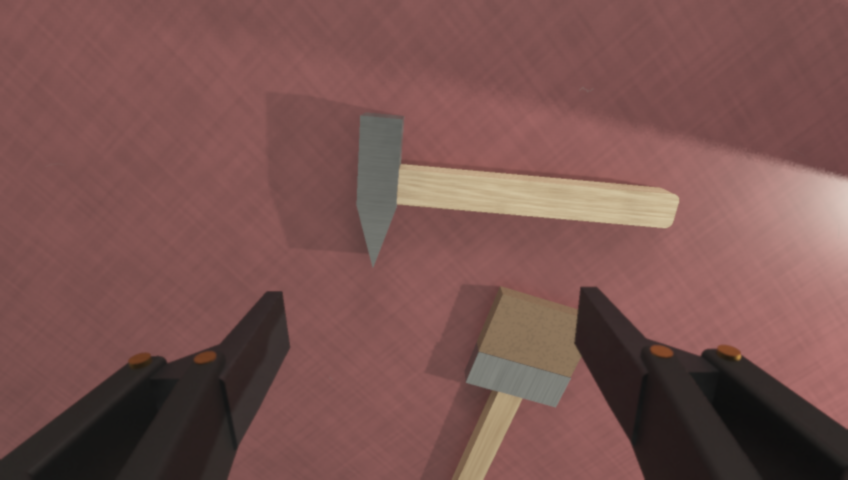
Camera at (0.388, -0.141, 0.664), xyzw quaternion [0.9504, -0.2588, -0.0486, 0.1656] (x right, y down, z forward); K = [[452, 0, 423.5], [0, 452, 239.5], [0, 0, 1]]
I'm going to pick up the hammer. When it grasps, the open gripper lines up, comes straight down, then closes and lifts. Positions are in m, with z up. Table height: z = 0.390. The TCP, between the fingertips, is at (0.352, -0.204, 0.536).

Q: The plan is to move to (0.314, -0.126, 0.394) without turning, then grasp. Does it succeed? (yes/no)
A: no

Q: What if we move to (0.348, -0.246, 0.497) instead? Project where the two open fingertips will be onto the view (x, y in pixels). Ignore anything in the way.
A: (363, 352) and (579, 349)

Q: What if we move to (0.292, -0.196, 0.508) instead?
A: (174, 335) and (407, 332)
